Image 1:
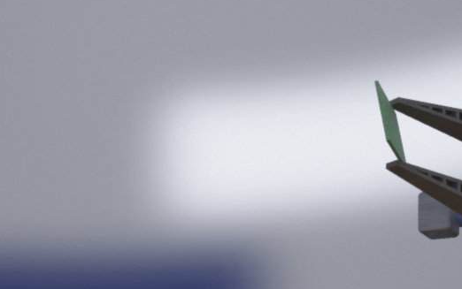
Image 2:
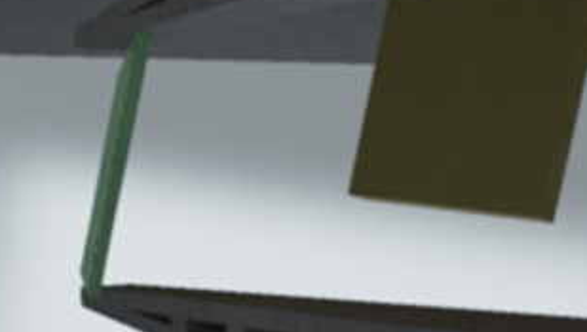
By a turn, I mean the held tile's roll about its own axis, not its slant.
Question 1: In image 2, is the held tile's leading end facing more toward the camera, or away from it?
away

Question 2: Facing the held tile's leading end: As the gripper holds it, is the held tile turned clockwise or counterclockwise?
counterclockwise
